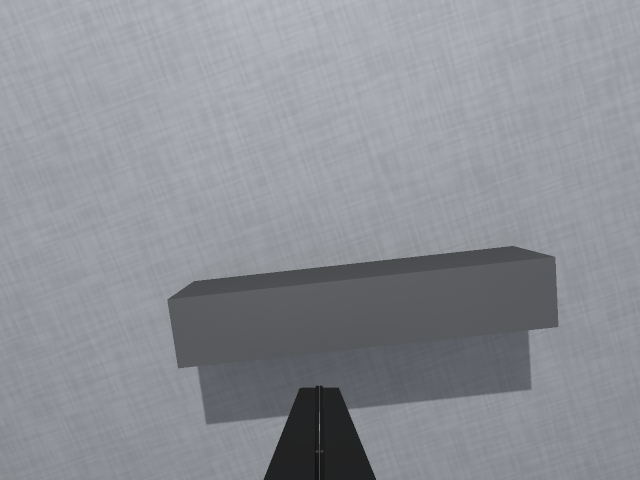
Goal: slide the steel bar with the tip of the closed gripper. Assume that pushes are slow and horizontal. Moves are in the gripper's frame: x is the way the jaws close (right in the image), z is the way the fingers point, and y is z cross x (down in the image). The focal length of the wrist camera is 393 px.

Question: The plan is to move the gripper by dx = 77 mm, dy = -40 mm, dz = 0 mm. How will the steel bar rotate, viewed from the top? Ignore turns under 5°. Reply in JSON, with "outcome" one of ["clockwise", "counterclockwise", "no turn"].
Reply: {"outcome": "counterclockwise"}

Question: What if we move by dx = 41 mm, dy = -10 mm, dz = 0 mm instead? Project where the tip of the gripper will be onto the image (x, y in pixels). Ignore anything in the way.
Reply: (437, 373)

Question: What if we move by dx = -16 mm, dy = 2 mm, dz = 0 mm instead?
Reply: (272, 409)

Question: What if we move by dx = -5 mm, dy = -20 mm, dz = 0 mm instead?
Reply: (304, 348)

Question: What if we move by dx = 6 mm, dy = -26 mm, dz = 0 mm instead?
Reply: (335, 330)

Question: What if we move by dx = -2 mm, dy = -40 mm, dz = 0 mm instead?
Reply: (313, 289)

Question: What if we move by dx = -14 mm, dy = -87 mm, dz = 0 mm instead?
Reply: (274, 145)
